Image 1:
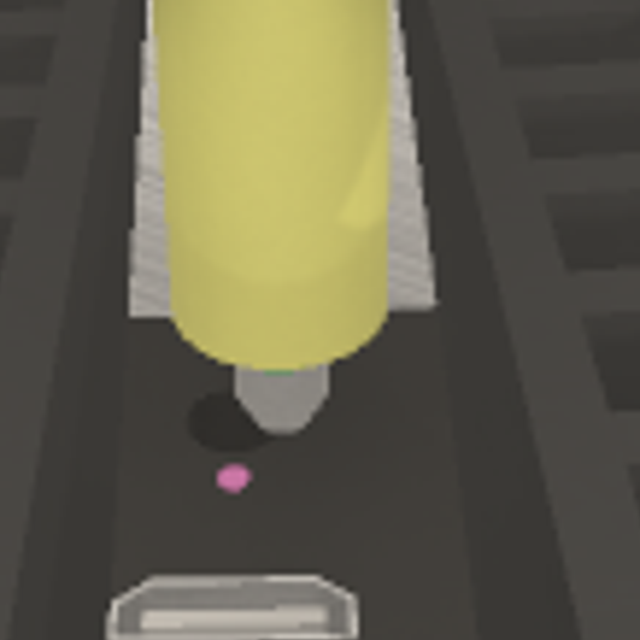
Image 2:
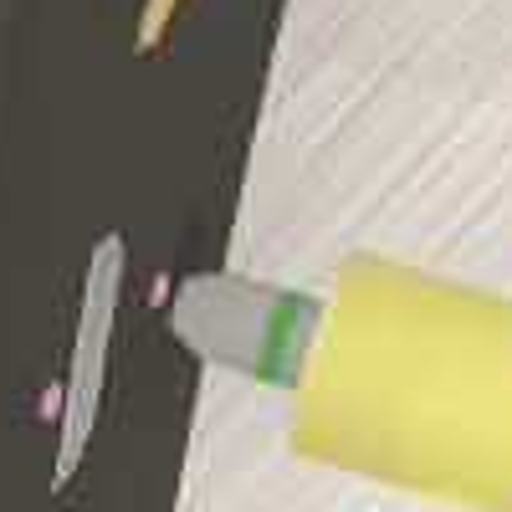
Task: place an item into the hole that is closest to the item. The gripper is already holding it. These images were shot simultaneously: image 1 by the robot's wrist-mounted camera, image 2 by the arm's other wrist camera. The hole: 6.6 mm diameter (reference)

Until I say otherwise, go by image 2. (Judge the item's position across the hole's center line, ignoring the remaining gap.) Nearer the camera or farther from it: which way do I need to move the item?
Nearer the camera.

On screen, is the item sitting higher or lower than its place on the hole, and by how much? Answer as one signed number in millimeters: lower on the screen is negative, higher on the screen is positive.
-3.0 mm

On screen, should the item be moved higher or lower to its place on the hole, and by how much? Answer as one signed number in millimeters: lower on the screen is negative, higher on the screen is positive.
+3.0 mm
